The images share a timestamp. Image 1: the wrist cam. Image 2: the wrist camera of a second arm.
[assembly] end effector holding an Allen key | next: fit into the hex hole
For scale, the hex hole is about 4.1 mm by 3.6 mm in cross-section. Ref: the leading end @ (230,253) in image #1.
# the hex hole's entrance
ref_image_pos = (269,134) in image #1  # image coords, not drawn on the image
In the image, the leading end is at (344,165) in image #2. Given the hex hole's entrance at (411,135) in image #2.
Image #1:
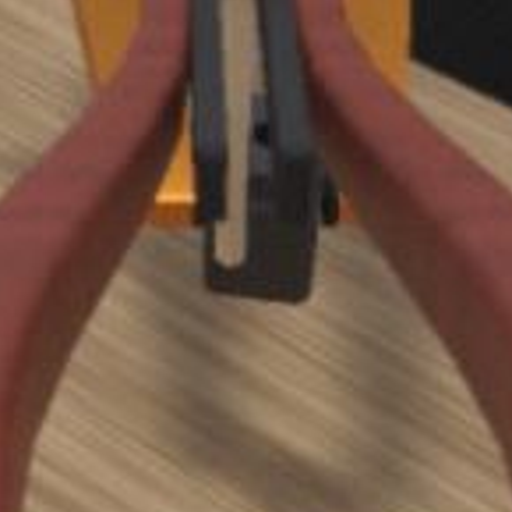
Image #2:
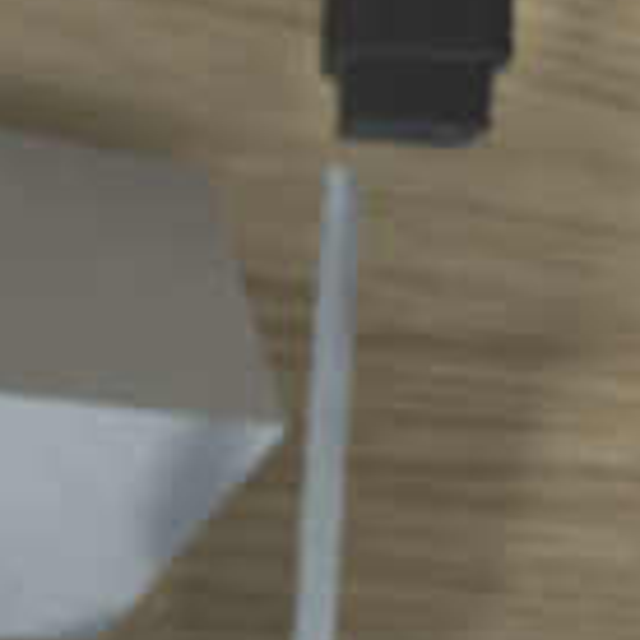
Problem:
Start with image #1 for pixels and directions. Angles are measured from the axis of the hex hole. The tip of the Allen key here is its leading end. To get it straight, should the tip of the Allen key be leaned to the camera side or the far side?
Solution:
Lean it 8.2° to the camera side.
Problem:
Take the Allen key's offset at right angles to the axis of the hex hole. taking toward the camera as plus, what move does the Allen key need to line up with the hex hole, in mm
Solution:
-16 mm
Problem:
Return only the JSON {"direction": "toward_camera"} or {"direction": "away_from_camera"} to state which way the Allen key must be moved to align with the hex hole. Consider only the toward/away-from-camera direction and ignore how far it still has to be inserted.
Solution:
{"direction": "away_from_camera"}
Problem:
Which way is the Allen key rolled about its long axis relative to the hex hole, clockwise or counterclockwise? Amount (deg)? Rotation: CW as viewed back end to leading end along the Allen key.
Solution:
Unclear from this view: somewhere between 23.0° clockwise and 10.0° counterclockwise. A closer look or another angle would help.
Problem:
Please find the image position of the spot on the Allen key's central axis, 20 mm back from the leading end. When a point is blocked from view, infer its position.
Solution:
(232,166)
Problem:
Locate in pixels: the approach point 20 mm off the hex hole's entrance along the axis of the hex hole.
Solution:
(277,19)
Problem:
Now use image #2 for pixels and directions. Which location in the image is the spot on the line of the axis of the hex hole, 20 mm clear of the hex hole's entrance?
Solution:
(403,400)
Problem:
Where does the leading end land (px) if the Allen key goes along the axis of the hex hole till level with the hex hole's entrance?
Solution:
(344,161)
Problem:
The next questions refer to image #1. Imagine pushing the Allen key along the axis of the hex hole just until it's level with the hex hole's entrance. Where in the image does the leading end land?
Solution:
(230,255)
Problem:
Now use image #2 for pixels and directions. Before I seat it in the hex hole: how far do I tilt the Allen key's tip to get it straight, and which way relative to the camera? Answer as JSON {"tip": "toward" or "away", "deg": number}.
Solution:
{"tip": "away", "deg": 8.1}
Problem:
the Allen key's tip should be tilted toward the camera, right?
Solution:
no
